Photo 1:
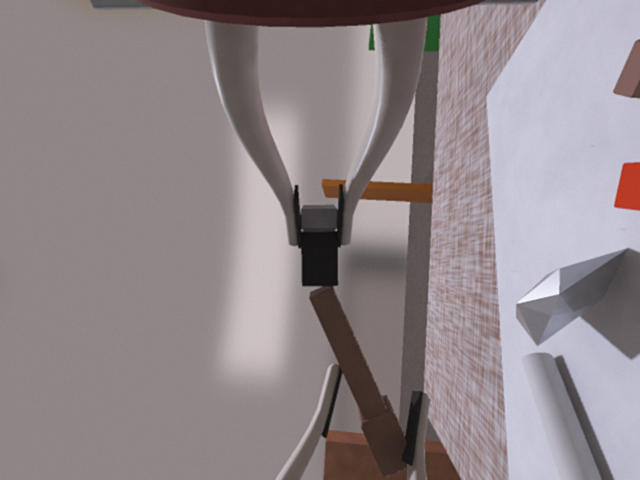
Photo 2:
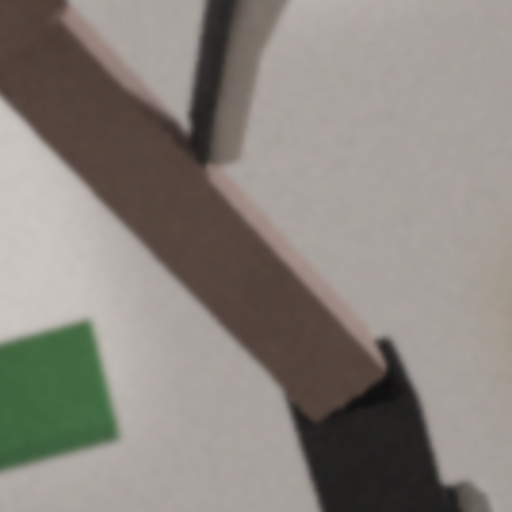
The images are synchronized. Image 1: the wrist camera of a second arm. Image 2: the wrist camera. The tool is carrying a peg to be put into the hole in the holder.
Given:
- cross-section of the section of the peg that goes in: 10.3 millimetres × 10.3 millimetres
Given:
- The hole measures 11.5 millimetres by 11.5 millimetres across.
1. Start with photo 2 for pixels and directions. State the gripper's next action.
Swing the peg's tail end 23 deg to the right, pivoting on its tip. Shift the peg 1.9 mm further from the camera. Then guide it straight in.

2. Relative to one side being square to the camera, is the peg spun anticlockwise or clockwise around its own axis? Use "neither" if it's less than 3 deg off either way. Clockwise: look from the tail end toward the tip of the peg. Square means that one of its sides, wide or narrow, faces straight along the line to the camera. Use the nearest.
clockwise
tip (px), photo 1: (320, 289)
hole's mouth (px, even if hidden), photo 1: (320, 283)
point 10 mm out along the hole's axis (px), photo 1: (320, 306)
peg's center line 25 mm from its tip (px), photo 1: (344, 344)
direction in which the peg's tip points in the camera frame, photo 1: [-0.41, -0.91, -0.06]
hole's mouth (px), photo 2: (344, 382)
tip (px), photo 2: (342, 375)
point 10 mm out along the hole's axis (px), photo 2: (324, 312)
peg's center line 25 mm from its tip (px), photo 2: (206, 230)
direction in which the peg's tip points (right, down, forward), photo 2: [0.67, 0.69, 0.29]
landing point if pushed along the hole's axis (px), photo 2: (347, 391)
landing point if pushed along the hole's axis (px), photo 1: (320, 284)
